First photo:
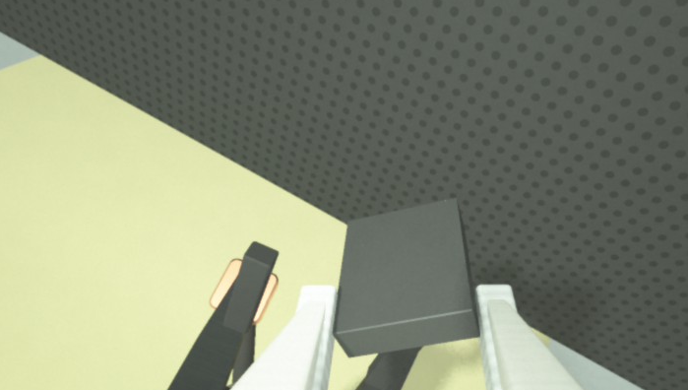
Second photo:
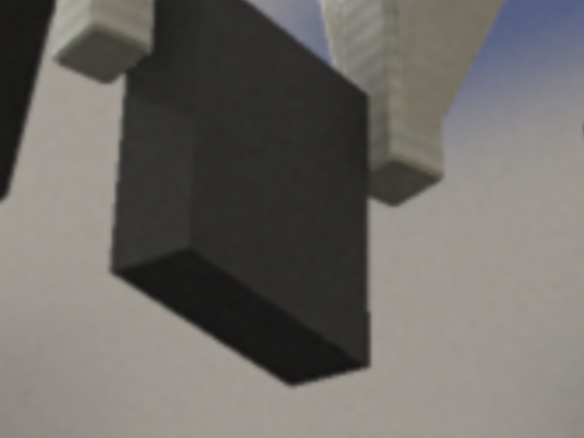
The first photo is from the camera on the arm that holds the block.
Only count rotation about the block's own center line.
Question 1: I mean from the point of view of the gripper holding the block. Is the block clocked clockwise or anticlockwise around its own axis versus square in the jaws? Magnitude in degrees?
16° anticlockwise

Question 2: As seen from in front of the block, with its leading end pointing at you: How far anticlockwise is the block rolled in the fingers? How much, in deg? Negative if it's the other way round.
-16

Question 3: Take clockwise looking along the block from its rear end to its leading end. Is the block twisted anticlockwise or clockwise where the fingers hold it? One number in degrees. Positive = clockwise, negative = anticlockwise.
-16

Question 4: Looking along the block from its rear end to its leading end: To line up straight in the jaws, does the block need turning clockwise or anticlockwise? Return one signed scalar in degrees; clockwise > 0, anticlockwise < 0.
16
